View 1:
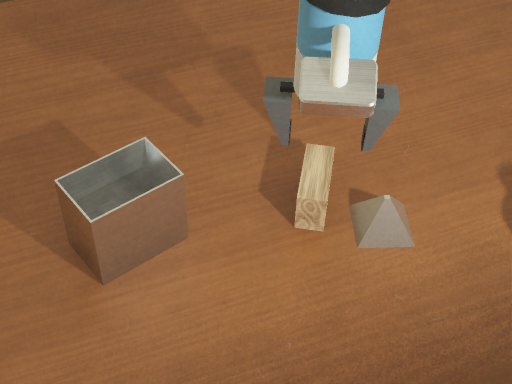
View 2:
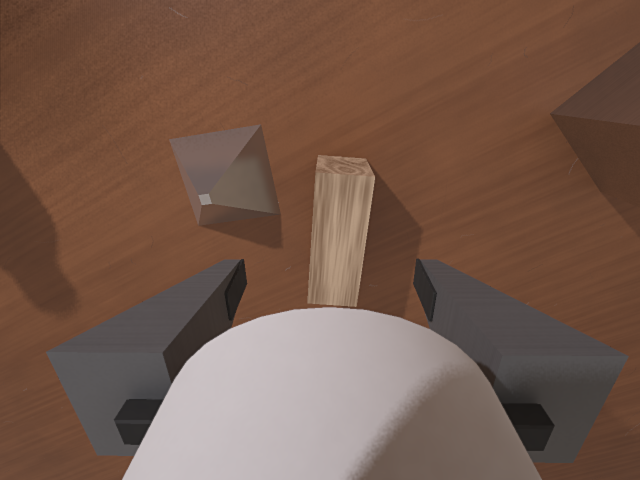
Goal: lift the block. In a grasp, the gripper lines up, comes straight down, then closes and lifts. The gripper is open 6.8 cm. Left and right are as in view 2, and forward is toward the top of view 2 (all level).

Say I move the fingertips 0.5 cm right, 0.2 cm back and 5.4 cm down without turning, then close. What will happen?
It's held firmly, and lifts cleanly.
